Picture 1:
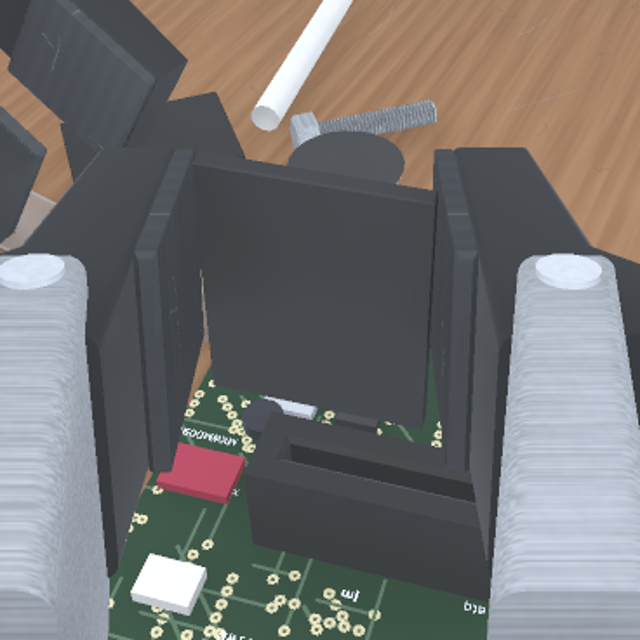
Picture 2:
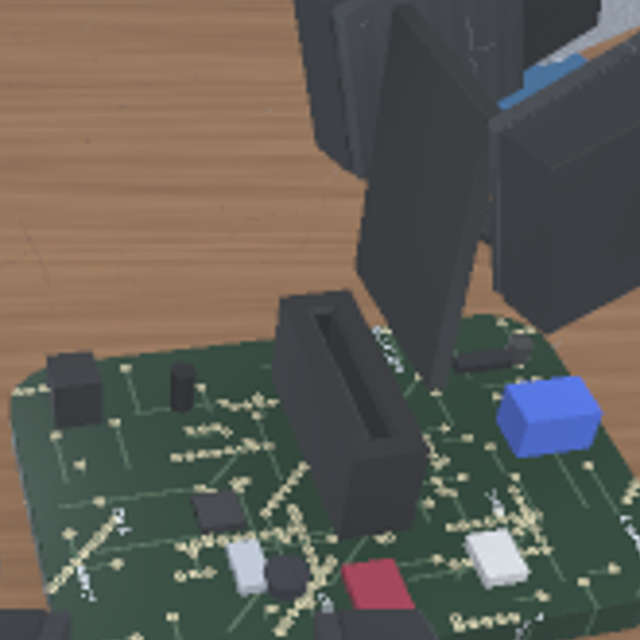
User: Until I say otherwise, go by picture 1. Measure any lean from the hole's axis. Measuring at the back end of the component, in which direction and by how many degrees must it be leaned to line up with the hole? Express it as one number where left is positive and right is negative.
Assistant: +2.0°
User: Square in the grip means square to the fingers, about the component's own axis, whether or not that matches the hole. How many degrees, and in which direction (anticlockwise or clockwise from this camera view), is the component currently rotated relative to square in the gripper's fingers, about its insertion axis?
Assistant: 15.2°, clockwise
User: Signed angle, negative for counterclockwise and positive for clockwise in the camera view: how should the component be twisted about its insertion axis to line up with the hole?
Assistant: 1.6°
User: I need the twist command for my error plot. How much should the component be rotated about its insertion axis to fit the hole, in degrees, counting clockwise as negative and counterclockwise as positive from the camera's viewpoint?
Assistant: -1.6°
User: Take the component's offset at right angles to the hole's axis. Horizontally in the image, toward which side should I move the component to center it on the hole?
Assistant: The right.
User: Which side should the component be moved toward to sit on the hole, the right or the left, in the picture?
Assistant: right
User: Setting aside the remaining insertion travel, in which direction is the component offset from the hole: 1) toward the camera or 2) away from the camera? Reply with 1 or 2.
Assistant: 2
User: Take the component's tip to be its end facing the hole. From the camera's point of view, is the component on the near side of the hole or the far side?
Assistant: The far side.
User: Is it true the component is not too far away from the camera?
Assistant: No
